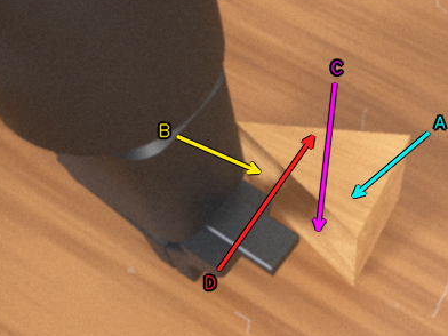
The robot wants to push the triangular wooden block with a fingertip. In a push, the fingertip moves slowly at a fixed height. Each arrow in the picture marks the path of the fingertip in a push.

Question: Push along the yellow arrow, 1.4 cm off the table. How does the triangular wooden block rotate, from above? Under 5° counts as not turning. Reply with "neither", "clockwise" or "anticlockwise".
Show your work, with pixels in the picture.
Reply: The push goes from [178, 136] to [258, 171].
In the picture, it goes mostly right.
The center of mass is at [333, 194]. Projected to the push's height, it's at [333, 204].
The push's line passes through the center of mass.
Pushing right, through the center of mass, slides it with almost no turn.
Answer: neither
